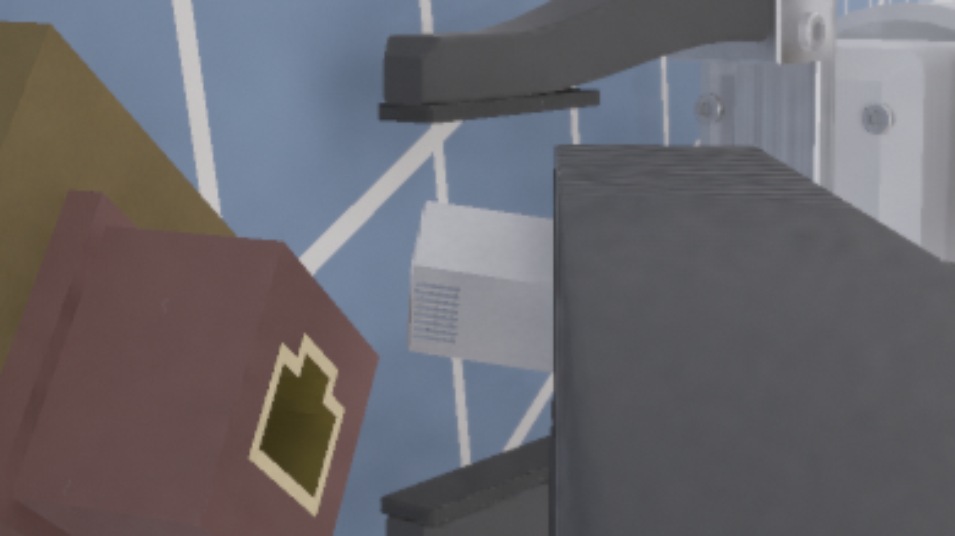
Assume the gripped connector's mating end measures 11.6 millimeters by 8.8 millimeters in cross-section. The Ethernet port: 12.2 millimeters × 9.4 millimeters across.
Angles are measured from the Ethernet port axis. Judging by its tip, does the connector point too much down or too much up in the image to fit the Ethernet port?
up
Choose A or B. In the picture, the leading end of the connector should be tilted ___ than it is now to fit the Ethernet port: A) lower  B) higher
A
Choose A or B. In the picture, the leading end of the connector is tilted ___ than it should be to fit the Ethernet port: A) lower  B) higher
B
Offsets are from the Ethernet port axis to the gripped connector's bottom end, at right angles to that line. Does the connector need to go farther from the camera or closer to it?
Closer to the camera, by 2 mm.
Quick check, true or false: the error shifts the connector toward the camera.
False
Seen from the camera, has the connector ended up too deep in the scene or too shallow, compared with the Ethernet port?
Too deep
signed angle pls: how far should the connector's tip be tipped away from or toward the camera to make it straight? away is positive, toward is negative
+17.5°
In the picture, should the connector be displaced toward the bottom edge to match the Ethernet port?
Yes
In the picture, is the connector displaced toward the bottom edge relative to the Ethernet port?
No
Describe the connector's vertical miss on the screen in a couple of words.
Too far up
